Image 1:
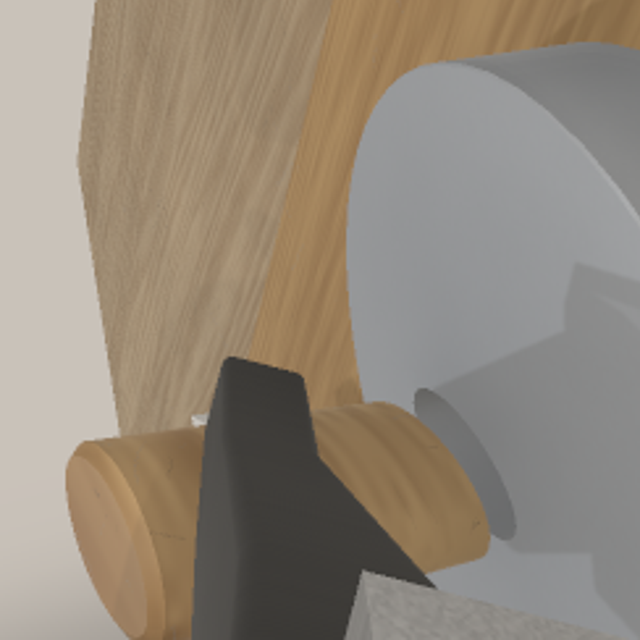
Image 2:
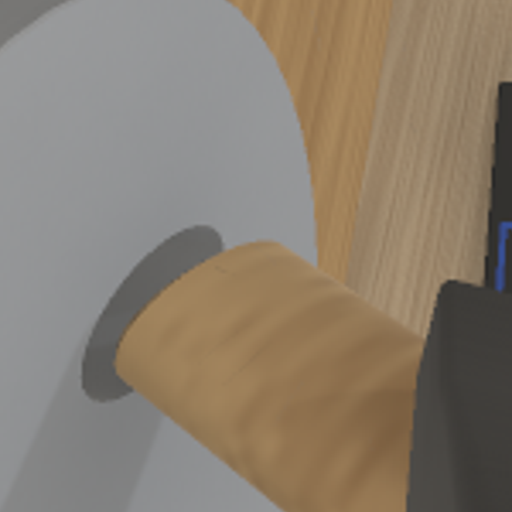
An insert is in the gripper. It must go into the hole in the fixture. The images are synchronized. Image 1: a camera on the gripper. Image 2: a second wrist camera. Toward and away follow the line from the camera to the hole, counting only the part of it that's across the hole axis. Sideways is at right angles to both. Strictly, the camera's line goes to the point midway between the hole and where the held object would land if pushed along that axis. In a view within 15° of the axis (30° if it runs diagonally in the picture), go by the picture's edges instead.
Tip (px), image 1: (427, 473)
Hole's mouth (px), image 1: (459, 458)
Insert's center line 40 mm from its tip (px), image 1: (146, 529)
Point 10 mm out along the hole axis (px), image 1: (389, 480)
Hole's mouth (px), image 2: (159, 307)
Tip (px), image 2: (200, 301)
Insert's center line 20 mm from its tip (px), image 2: (360, 418)
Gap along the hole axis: 4.5 mm
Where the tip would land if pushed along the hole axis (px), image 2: (160, 295)
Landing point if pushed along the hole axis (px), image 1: (458, 464)
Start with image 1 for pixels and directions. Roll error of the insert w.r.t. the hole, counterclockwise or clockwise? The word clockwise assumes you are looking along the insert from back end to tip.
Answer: Clockwise
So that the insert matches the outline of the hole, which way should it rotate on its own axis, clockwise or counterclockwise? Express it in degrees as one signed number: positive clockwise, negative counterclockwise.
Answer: -5.1
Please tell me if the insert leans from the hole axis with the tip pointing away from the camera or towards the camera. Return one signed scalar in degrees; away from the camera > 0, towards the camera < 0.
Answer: 20.2
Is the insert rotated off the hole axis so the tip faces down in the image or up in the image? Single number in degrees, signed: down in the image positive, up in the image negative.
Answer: 3.5
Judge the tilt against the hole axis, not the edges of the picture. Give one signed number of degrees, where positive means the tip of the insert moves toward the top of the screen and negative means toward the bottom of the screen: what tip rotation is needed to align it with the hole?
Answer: 3.5
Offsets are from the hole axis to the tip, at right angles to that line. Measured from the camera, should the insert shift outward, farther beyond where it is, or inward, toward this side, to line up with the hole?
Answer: Inward
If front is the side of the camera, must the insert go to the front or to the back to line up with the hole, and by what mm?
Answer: To the front, 0.9 mm.
